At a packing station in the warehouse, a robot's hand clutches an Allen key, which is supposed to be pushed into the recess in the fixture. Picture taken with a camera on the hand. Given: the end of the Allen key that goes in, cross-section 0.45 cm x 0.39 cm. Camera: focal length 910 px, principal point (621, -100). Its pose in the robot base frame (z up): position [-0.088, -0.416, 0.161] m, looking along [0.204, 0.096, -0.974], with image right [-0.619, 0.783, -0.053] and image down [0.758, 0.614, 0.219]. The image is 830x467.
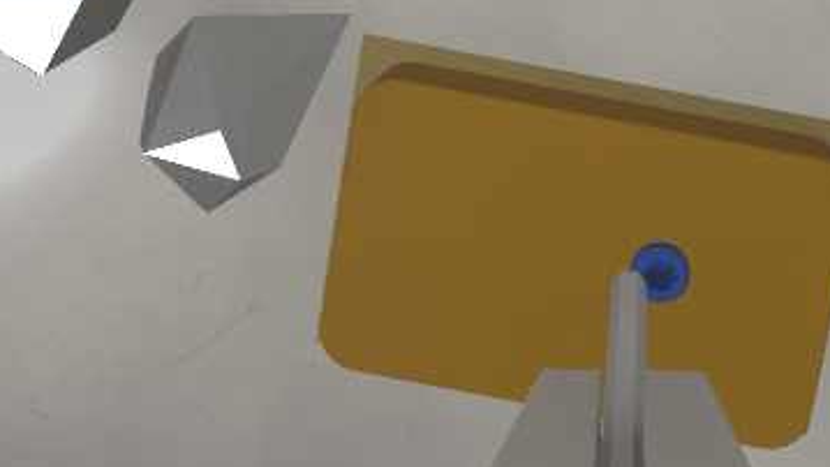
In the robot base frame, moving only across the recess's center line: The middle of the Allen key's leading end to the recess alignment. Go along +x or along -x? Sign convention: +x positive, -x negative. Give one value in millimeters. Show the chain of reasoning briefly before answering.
Move right ≈ 4.2 mm, along [-0.62, 0.79, -0.02]
Move farther from the camera ≈ 3.7 mm, along [0.78, 0.62, 0.13]
x: 4.2 × -0.62 + 3.7 × 0.78 = 0.3 mm
Answer: 0.3
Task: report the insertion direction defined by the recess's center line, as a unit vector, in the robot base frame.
[0.11, 0.06, -0.99]
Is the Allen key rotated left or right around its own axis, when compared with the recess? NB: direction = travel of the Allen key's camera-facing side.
Left
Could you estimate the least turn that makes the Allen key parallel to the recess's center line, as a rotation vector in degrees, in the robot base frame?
[5, -6, 0]
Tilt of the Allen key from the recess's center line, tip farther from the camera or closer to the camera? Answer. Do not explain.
Closer
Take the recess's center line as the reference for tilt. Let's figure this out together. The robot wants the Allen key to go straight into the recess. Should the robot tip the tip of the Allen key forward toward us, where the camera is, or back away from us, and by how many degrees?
Back away from us, 8 degrees.
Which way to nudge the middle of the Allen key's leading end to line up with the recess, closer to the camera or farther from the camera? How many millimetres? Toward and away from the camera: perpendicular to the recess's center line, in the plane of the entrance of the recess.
3.7 mm farther
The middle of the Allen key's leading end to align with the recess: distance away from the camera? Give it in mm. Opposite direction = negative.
3.7
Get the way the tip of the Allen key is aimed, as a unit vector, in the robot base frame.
[0.00, -0.02, -1.00]
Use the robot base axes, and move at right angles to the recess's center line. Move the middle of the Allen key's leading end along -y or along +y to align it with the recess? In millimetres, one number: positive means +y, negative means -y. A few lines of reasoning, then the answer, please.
Move right ≈ 4.2 mm, along [-0.62, 0.79, -0.02]
Move farther from the camera ≈ 3.7 mm, along [0.78, 0.62, 0.13]
y: 4.2 × 0.79 + 3.7 × 0.62 = 5.6 mm
Answer: 5.6
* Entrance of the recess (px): (660, 276)
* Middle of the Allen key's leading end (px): (629, 282)
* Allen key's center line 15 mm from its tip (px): (626, 365)
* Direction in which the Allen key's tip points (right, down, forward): [0.03, -0.23, 0.97]
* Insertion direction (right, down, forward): [0.03, -0.09, 1.00]
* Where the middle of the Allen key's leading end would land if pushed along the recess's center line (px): (630, 250)
